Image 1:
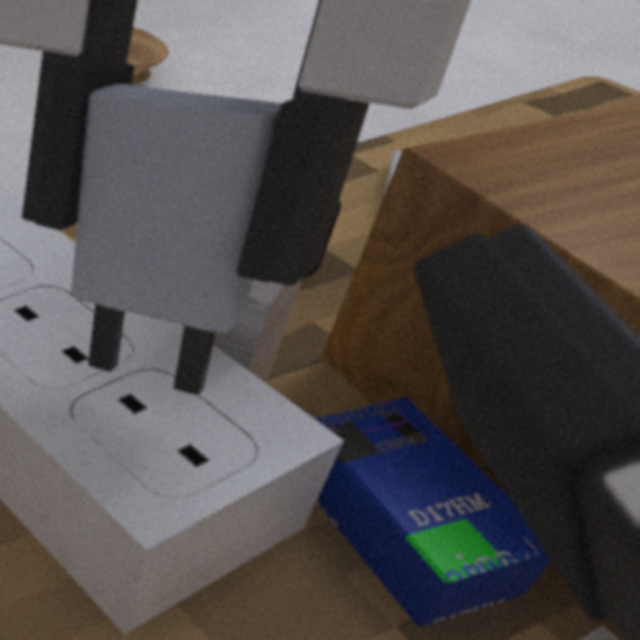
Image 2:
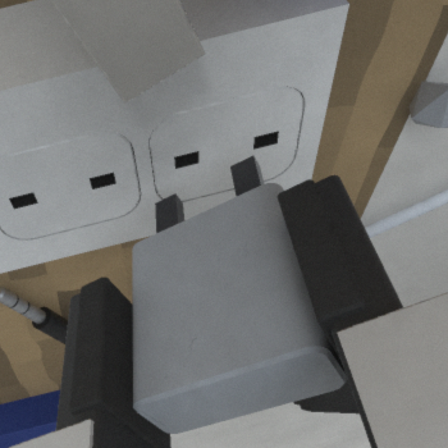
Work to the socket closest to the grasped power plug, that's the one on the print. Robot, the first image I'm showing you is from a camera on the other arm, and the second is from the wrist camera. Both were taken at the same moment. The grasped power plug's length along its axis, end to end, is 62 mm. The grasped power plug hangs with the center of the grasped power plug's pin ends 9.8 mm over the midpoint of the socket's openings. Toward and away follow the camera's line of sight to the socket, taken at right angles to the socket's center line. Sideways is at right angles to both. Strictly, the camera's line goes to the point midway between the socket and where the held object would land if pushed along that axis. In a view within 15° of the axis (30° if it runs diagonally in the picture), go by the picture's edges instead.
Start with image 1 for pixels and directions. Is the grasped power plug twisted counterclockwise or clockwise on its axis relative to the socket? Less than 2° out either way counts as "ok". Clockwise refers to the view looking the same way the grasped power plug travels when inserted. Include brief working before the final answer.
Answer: Across its tip, its midline runs from (90,364) to (201,394)
Matched to the socket, that would run from (105,357) to (186,402)
So it's rolled about 25° counterclockwise
Final answer: Counterclockwise
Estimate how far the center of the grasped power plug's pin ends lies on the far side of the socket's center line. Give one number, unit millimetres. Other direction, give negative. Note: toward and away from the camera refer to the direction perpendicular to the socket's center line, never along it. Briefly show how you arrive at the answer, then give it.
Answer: Image 1: tip at (144,378), socket at (162,428)
Image 2: tip at (205,184), socket at (226,150)
Let g be the gap along the axis, d the offset away from image 1's camera, and s the offset to the right in image 1
s ≈ -6.7 mm
In image 1 it looks 10.9 mm out along the axis: 0.75 g + 0.66 d + 0.01 s = 10.9
In image 2 it looks 5.5 mm out along the axis: 0.73 g - 0.63 d - 0.26 s = 5.5
Solving: g = 9.8 mm, d = 5.4 mm
Final answer: 5.4
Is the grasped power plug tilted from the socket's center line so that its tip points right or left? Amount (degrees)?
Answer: Right, 3°
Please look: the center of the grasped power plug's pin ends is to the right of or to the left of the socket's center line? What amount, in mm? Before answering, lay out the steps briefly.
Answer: Tip at (144,378), socket at (162,428)
Gap along the axis ≈ 9.8 mm
Pushed straight in, it lands at (138,409)
Its miss has a component of 27.6 px left
Scale that way ≈ 4.13 px/mm
Offset = 27.6 / 4.13 = 6.7 mm
Final answer: Left, 6.7 mm
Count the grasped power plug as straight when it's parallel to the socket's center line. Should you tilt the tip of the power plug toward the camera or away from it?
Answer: away
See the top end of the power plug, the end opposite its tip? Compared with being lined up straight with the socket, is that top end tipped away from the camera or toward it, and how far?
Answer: Away from the camera, 13 degrees.
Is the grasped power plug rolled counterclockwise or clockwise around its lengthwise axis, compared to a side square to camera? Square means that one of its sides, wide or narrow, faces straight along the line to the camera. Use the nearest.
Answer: Clockwise
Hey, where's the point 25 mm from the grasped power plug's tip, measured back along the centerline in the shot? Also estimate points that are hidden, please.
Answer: (160,277)
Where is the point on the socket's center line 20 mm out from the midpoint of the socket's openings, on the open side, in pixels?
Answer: (177,363)
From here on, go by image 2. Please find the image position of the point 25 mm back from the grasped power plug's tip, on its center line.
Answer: (215,253)
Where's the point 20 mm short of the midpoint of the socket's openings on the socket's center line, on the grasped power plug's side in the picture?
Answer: (250,204)
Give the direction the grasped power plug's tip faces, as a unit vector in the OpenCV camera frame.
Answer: [0.00, -0.76, 0.65]
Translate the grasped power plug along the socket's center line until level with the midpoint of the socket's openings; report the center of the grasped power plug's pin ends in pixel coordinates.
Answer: (195,158)
